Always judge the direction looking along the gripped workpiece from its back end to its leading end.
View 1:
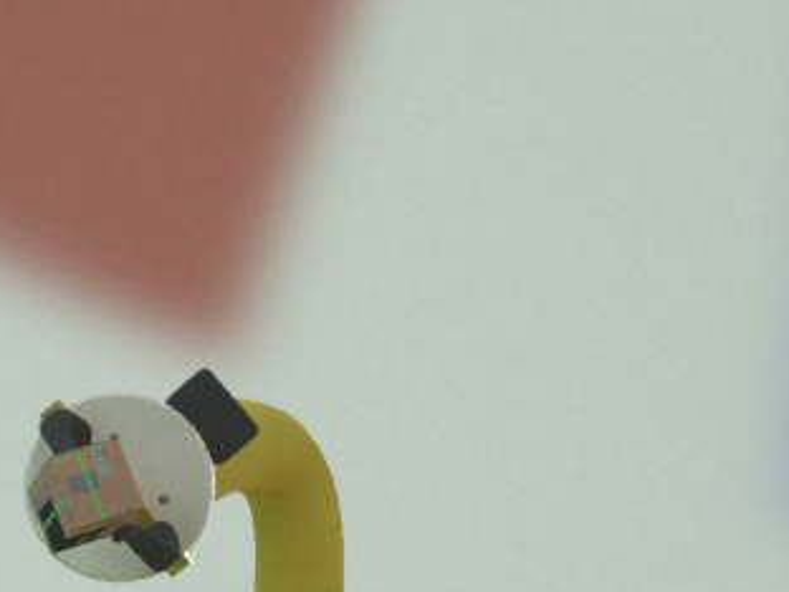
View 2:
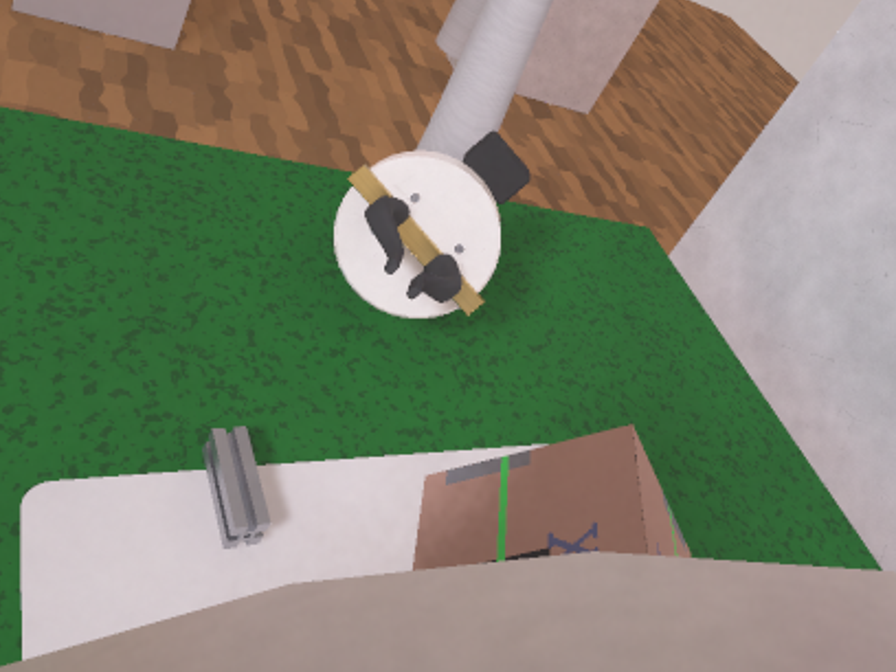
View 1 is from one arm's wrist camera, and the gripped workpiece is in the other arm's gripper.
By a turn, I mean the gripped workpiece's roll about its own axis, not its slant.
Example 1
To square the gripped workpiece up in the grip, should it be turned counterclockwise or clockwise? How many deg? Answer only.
clockwise, 19 degrees

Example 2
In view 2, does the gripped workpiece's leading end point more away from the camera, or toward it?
away
